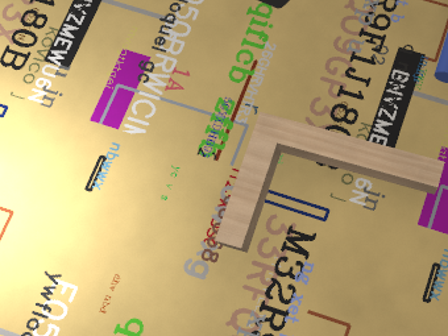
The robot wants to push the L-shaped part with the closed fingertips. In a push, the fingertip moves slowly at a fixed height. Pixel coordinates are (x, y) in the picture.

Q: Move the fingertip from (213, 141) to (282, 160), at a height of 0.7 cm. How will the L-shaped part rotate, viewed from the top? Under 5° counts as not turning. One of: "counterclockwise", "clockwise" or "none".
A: none
